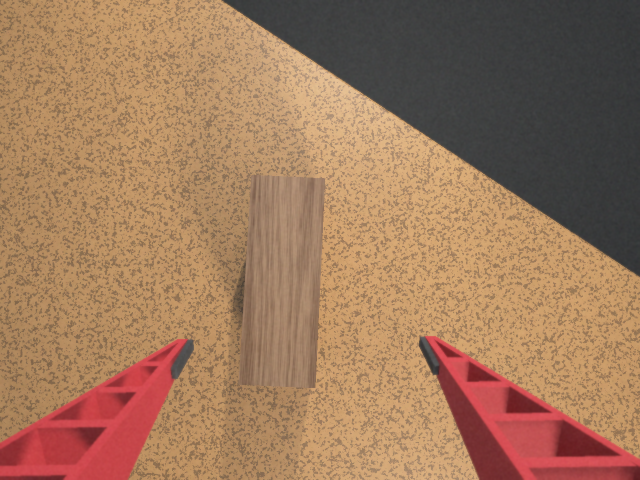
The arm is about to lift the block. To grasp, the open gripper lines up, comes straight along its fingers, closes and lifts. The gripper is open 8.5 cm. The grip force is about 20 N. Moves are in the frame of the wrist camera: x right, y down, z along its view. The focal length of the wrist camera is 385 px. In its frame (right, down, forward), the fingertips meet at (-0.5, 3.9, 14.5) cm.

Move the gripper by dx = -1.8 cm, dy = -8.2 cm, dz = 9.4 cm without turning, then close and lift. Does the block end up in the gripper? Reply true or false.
false
